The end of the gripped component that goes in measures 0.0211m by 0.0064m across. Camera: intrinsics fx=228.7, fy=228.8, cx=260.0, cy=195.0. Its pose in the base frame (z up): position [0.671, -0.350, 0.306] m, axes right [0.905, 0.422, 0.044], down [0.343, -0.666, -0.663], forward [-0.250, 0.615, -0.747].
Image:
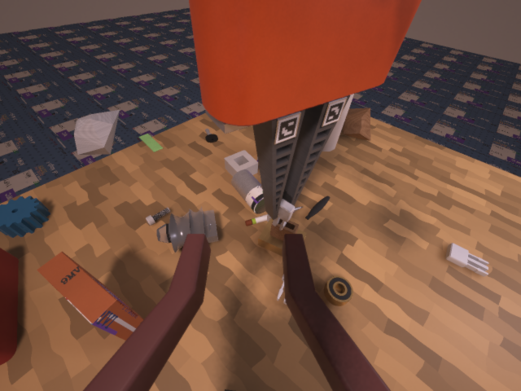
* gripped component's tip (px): (275, 223)
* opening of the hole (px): (285, 223)
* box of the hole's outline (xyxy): [275, 218, 295, 230]
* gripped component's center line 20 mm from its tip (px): (278, 214)
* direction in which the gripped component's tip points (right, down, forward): [-0.10, 0.58, 0.81]
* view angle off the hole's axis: 36°
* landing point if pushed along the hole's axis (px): (274, 229)

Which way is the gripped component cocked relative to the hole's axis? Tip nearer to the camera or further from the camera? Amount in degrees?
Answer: further, 5°

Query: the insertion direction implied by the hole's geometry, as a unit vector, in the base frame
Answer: [0.00, 0.00, -1.00]

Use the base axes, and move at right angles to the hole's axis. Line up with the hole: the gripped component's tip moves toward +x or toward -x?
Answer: +x

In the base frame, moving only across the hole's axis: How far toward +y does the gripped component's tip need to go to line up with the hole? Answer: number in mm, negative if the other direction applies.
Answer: +13.0

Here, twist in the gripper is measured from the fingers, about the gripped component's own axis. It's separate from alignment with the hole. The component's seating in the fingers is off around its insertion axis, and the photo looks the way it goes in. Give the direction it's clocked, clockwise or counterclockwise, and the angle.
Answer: counterclockwise, 20°

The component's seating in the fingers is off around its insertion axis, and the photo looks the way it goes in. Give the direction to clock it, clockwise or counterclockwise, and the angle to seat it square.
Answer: clockwise, 20°

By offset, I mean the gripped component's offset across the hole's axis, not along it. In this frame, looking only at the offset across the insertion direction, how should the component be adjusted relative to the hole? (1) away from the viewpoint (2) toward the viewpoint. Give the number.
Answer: 1

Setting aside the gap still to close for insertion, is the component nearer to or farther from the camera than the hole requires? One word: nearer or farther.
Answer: nearer

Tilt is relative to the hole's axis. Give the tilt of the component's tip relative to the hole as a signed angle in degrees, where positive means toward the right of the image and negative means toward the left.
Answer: -5°

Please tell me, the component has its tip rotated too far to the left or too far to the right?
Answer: Too far to the left.

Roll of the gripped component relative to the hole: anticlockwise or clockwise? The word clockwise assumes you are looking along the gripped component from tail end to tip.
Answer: clockwise
